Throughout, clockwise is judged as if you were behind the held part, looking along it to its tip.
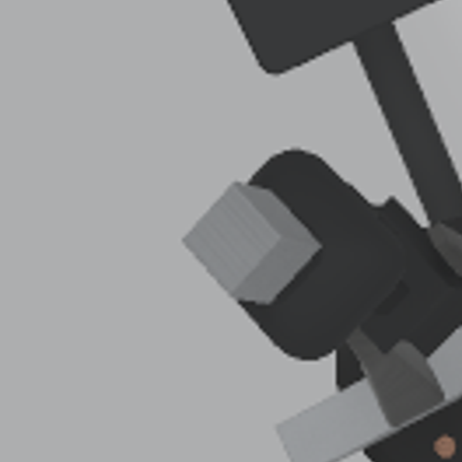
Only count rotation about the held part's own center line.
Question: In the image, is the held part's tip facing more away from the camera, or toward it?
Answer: Toward

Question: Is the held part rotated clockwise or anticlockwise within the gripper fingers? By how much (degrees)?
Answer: Clockwise, 15.9°

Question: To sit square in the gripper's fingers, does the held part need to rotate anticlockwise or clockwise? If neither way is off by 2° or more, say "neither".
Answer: Anticlockwise
